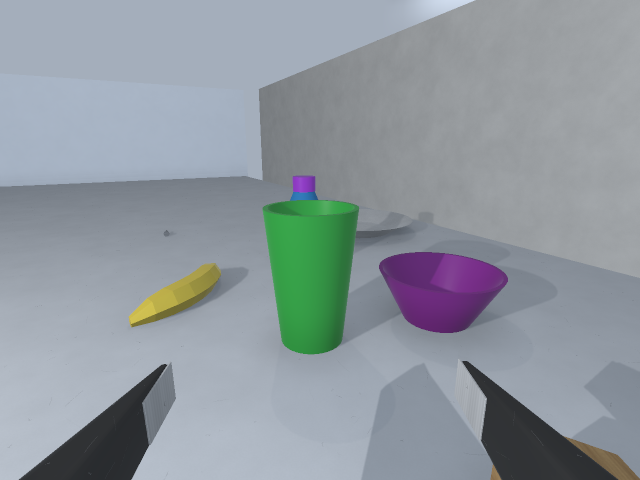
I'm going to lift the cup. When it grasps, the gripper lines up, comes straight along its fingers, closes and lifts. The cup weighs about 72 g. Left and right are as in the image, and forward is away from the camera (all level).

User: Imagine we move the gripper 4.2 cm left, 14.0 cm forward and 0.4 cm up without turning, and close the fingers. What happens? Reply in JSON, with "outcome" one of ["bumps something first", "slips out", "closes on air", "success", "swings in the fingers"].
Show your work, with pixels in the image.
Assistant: Open fingertips: [191, 258] and [334, 257]
Their height above the table: 7.4 cm
Way in: a finger hits the cup at [336, 254].
Answer: {"outcome": "bumps something first"}

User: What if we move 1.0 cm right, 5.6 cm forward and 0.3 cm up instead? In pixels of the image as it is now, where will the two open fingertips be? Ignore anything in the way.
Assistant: [233, 308] and [436, 306]

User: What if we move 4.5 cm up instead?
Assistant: [159, 268] and [468, 266]
